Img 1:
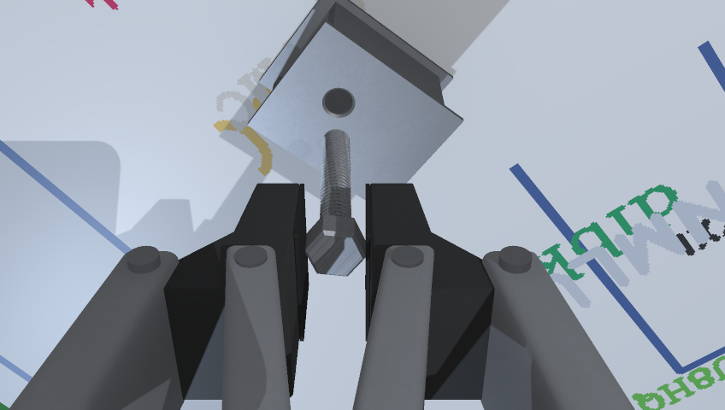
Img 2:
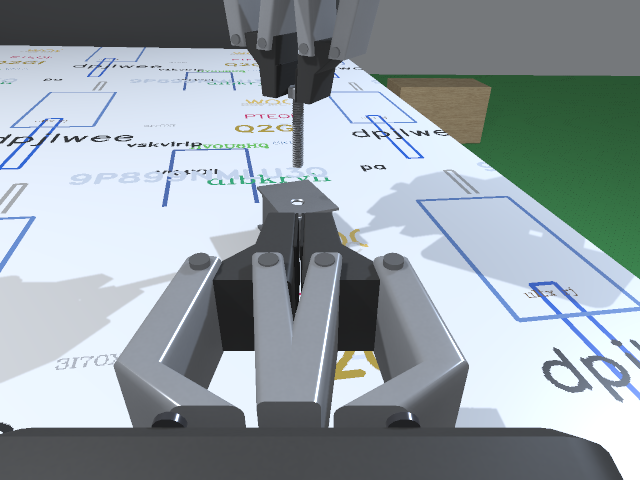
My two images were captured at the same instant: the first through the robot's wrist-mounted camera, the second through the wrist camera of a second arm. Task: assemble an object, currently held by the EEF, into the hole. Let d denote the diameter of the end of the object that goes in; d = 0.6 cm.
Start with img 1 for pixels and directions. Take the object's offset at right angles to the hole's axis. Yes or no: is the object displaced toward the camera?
Yes
